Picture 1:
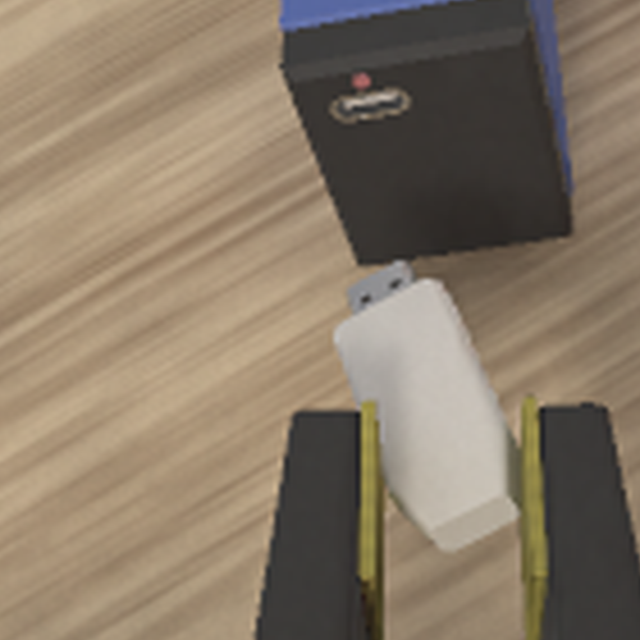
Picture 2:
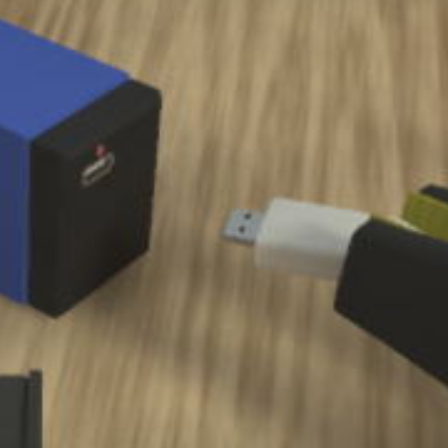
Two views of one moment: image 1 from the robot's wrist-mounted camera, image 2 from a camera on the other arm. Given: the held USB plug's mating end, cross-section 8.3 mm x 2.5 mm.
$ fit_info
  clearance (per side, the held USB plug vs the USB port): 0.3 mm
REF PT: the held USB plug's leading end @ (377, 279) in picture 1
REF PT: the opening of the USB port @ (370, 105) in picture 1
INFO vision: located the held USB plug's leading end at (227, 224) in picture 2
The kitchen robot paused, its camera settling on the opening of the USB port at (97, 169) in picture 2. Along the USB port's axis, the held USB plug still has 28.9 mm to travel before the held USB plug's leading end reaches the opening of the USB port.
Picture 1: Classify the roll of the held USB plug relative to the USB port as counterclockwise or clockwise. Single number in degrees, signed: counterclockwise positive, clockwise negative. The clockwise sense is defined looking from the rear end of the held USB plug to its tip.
+10

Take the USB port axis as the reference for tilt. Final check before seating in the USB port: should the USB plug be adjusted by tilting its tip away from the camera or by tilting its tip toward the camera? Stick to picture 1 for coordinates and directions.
It should be adjusted by tilting its tip 9° toward the camera.

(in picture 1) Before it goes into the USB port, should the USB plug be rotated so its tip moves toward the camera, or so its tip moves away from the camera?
It should be rotated so its tip moves toward the camera.

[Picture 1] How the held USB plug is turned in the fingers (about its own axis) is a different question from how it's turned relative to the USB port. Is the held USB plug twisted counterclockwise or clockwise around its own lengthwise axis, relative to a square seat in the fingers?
Counterclockwise

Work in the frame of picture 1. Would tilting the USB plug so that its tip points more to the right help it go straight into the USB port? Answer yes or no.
yes

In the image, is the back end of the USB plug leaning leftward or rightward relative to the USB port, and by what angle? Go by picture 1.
Rightward, 15°

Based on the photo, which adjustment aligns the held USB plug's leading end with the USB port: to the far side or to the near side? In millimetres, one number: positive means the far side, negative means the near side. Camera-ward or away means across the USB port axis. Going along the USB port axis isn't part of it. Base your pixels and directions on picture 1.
0

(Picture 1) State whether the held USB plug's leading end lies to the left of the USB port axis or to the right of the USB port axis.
Right
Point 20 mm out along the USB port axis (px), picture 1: (366, 221)
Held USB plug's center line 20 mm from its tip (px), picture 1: (427, 404)
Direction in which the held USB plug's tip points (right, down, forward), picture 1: [-0.29, -0.69, 0.66]
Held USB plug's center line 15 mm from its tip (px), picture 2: (307, 239)
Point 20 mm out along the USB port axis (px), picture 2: (182, 208)
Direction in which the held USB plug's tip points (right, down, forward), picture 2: [-0.93, -0.20, 0.31]
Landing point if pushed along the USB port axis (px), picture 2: (102, 166)
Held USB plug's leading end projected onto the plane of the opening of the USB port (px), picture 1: (381, 103)

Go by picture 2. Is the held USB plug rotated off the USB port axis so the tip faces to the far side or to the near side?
Near side
